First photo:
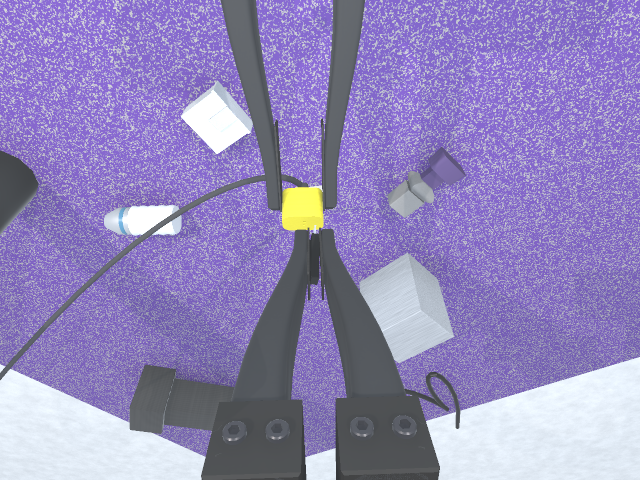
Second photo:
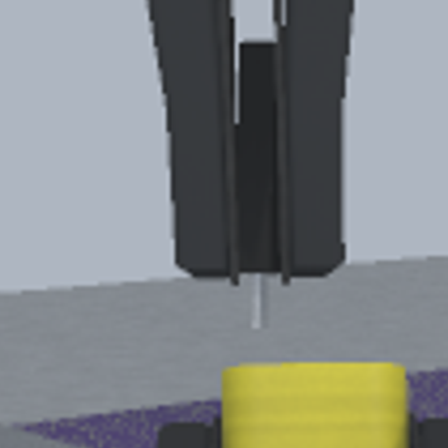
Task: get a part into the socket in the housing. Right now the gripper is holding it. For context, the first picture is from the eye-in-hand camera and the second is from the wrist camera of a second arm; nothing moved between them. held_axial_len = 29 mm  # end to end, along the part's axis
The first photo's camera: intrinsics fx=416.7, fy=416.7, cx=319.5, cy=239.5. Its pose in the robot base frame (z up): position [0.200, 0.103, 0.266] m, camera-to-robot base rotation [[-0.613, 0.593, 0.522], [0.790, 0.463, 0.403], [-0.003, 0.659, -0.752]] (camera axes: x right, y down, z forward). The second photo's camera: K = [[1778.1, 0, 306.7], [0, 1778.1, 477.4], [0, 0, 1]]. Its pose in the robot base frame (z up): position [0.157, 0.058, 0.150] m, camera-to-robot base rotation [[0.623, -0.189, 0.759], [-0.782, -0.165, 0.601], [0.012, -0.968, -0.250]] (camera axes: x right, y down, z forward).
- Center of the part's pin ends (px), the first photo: (314, 227)
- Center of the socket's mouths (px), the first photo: (304, 223)
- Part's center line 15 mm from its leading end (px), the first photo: (314, 253)
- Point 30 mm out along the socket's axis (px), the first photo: (305, 282)
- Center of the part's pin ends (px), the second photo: (259, 328)
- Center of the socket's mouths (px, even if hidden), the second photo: (305, 373)
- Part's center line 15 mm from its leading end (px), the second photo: (261, 183)
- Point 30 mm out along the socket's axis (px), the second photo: (300, 99)
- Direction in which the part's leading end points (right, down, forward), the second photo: [-0.01, 1.00, 0.07]
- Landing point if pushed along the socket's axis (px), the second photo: (260, 369)
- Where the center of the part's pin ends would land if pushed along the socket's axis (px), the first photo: (314, 219)
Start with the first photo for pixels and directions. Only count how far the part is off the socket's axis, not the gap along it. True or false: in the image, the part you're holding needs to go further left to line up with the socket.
True
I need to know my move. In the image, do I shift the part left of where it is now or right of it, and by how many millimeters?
Left of it, 4.6 mm
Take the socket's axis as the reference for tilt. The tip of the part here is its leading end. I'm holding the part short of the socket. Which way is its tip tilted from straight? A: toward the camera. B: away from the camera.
B
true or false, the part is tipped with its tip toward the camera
false
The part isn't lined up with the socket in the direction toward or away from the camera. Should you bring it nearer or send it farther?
Farther
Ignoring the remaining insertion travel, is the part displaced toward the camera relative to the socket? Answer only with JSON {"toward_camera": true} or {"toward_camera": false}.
{"toward_camera": true}
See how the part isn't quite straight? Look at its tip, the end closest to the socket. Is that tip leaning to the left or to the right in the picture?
Right
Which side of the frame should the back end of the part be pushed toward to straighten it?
Right
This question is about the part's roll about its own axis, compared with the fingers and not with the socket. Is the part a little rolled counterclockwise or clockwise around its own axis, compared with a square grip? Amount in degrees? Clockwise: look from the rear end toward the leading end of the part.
Can't tell exactly from this view: somewhere between 55 degrees clockwise and 10 degrees counterclockwise. I'd look again from closer, or from another side.
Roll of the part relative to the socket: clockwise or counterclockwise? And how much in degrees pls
Can't tell exactly from this view: probably between 51 degrees clockwise and 14 degrees counterclockwise. A closer look or another angle would help.
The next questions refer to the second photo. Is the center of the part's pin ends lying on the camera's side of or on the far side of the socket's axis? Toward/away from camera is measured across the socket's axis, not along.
Camera's side
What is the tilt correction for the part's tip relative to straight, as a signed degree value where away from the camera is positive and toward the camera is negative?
-11°
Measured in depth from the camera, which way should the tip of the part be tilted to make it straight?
Toward the camera
